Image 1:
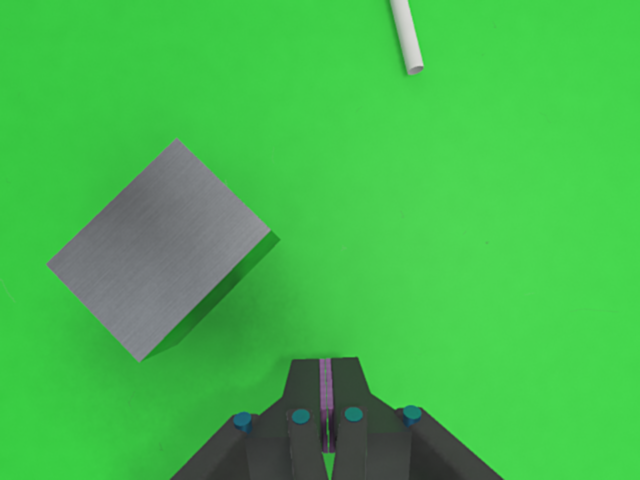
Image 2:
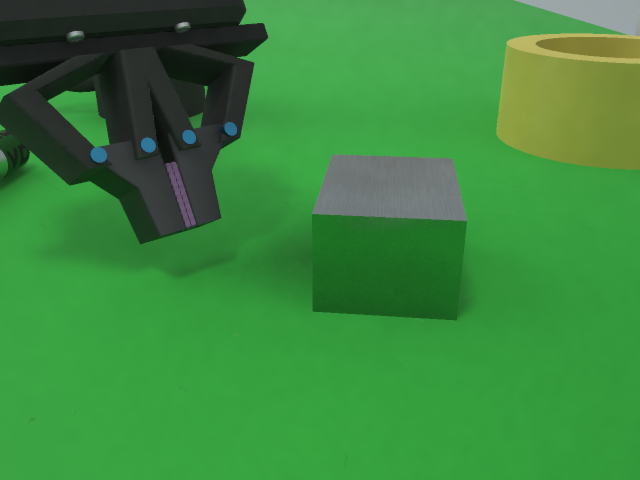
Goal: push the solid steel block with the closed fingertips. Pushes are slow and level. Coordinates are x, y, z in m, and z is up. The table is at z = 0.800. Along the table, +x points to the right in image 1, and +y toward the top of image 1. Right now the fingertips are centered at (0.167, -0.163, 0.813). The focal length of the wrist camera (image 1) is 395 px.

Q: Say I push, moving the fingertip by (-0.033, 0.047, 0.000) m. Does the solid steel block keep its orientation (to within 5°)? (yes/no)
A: no

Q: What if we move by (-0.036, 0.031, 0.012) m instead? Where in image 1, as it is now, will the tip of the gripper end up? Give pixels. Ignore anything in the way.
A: (207, 285)

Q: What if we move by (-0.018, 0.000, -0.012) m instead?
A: (274, 371)

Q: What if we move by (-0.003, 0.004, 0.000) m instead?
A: (317, 367)
